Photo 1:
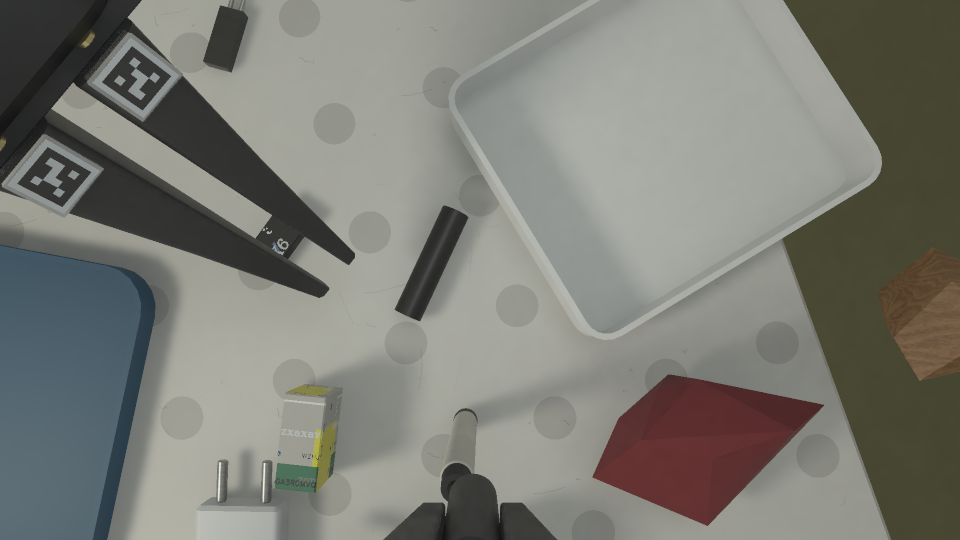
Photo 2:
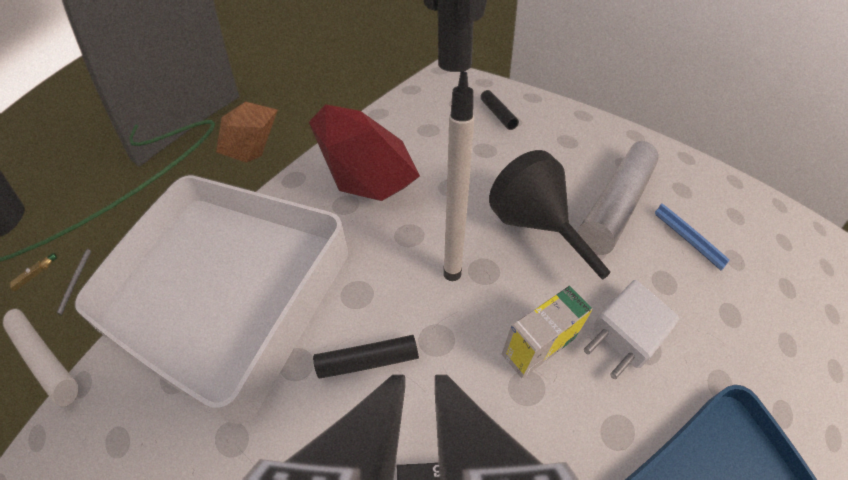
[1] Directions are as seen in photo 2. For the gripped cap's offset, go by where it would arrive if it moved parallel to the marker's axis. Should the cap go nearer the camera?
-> Yes
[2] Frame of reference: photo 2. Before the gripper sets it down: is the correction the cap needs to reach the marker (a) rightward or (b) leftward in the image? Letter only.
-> a
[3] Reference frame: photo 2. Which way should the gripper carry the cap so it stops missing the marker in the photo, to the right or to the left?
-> It should carry it to the right.
